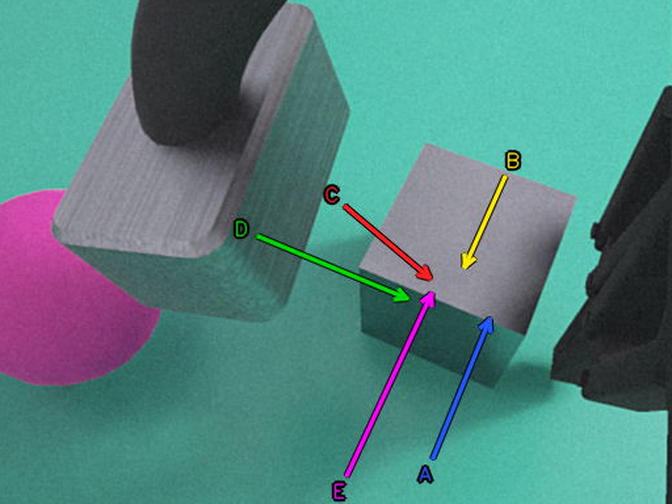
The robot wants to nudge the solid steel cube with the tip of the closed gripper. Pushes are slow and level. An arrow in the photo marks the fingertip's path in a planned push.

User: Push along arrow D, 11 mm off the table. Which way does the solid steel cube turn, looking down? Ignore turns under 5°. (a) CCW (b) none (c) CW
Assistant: a
